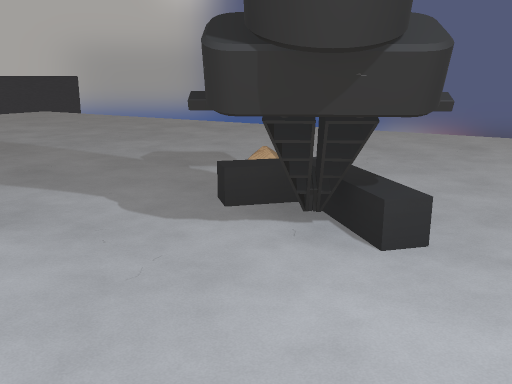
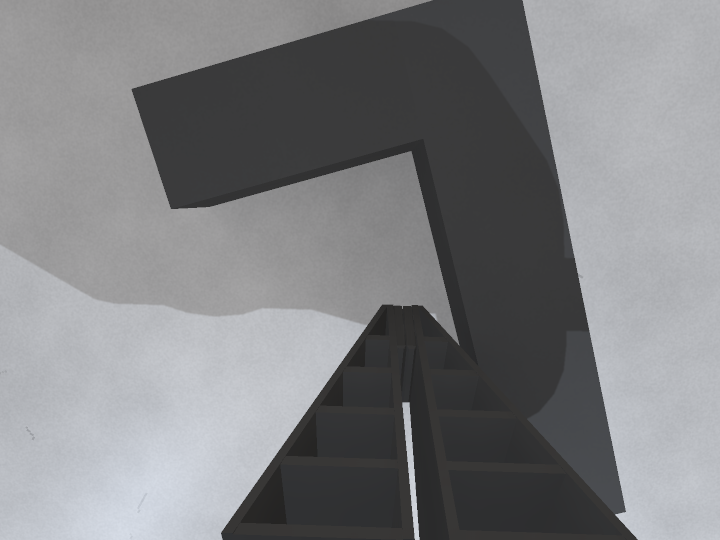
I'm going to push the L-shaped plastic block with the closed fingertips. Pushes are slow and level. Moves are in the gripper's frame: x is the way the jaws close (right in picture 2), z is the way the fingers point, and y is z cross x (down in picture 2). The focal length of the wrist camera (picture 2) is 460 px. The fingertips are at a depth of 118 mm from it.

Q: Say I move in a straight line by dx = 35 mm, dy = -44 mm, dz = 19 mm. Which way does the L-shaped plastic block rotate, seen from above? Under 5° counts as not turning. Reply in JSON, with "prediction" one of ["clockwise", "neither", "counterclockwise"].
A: {"prediction": "counterclockwise"}

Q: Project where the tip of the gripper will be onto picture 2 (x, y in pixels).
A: (555, 142)
